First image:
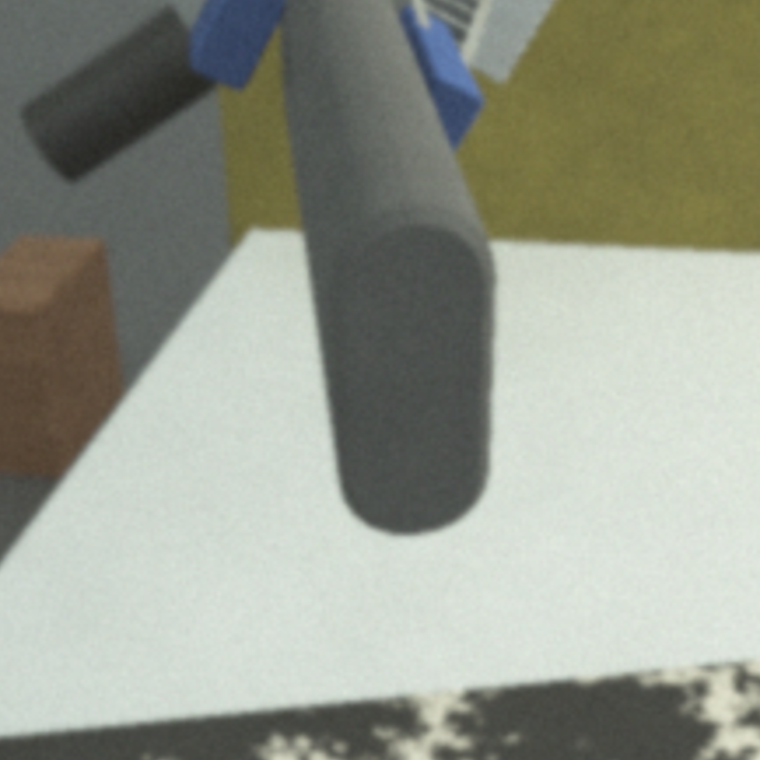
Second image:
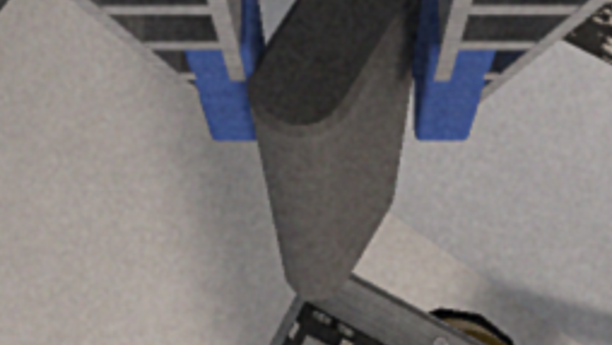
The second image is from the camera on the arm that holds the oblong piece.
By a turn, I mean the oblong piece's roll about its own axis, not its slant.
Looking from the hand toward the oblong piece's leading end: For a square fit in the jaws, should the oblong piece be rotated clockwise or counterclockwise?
counterclockwise
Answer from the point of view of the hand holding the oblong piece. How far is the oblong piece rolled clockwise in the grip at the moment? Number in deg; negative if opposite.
30
